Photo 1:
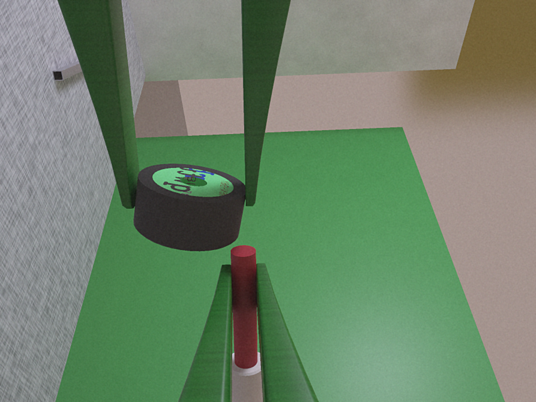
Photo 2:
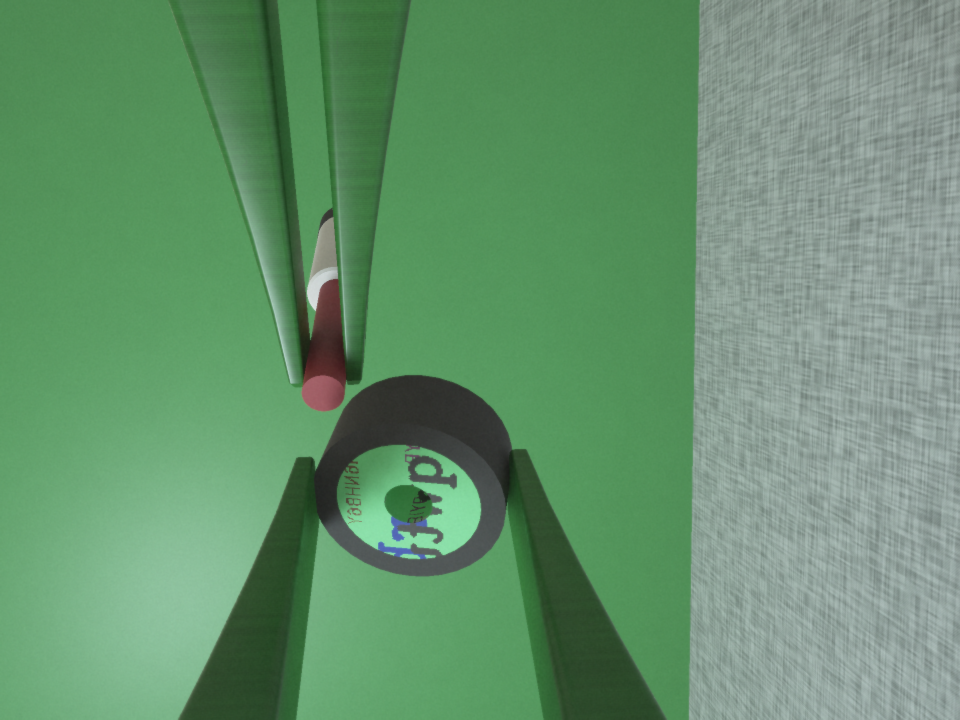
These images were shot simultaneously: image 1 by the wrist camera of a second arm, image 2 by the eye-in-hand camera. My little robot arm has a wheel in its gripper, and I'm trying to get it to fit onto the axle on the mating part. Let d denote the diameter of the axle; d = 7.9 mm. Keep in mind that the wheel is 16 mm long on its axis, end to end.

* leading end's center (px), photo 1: (187, 227)
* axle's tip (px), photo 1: (243, 250)
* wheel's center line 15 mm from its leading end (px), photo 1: (193, 185)
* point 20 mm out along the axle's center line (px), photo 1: (241, 190)
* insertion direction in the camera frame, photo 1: [0.00, 0.93, 0.36]
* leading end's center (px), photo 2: (423, 449)
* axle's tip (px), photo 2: (323, 393)
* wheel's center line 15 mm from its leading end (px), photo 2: (409, 499)
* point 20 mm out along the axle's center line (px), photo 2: (314, 458)
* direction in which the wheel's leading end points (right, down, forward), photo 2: [0.11, -0.50, 0.86]
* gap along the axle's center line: 3.3 mm
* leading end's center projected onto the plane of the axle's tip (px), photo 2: (423, 439)
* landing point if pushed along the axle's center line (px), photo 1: (187, 236)
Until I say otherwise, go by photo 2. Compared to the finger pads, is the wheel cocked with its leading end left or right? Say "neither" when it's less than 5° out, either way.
right
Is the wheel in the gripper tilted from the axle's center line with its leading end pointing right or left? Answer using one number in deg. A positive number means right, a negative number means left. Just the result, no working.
11
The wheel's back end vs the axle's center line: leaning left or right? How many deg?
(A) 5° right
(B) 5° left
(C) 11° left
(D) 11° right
C
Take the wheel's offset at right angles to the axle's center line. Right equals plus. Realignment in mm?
-19.2 mm
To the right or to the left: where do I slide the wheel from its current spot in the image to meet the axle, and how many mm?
To the left, 19.2 mm
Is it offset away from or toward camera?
Away
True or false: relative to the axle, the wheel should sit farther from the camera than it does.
False
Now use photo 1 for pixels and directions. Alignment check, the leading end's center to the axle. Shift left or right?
right
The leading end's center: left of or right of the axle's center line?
left
